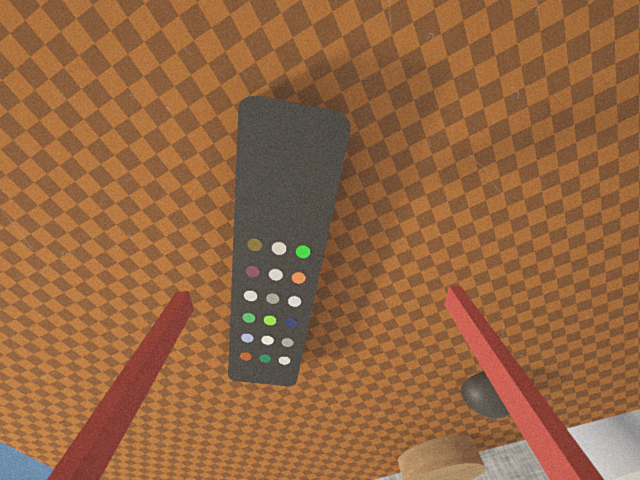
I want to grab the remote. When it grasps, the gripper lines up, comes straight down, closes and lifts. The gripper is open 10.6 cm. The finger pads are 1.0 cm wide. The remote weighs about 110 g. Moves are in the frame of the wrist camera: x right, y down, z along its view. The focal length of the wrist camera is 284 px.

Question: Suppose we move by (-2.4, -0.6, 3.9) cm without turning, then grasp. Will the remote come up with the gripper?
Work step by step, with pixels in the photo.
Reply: Open fingertips: (179, 273) and (371, 269)
Their height above the table: 0.9 cm
Way in: clear.
The fingers overlap it by 0.9 cm from their tips.
Width at the pads: 4.6 cm
Once gripped, the pads press on it about 10° from head-on.
Weight: about 110 g
Center of mass: (277, 271), 0.2 cm horizontally from the middle of where it's gripped
The pads can hold that.
Answer: Yes
